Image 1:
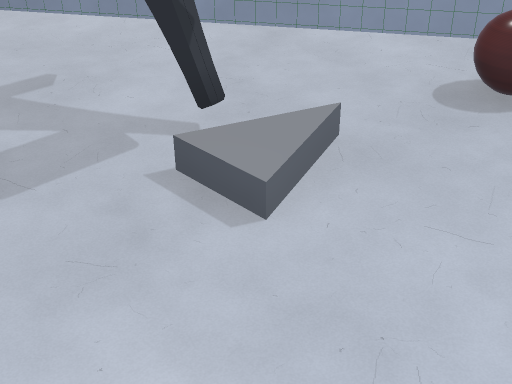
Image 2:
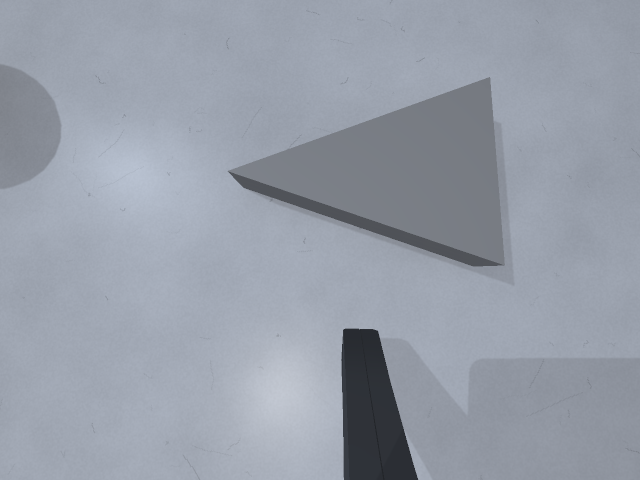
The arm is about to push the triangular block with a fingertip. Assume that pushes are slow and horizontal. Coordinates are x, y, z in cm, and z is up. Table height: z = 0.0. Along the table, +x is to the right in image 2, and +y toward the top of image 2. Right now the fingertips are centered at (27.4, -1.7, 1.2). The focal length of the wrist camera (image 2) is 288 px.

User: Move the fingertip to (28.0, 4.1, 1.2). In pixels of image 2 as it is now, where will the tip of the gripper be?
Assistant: (374, 140)

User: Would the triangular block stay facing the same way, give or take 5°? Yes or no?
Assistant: No
